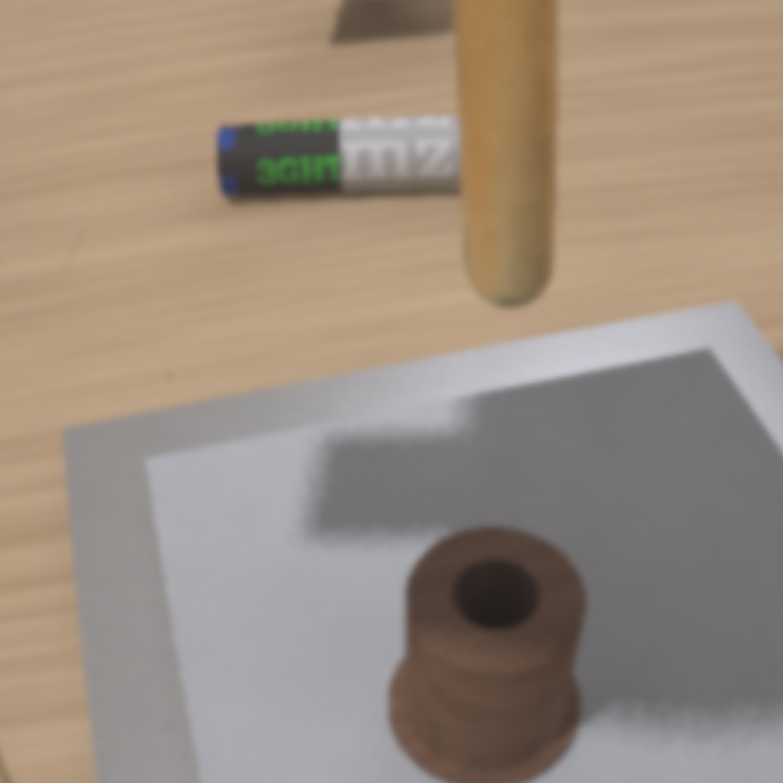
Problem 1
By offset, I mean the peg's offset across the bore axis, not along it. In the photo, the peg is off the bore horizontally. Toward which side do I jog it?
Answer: The right side
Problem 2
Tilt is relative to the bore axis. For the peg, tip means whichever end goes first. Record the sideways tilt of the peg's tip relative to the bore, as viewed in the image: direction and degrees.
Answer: Right, 3°
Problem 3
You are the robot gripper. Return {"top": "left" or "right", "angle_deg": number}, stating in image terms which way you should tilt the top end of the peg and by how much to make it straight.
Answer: {"top": "right", "angle_deg": 3}
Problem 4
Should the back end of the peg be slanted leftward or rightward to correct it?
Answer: It should be slanted rightward.
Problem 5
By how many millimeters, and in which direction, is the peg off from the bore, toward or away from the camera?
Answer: 11.6 mm away from the camera
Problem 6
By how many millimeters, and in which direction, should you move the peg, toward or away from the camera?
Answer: 11.6 mm toward the camera
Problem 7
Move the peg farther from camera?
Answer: No
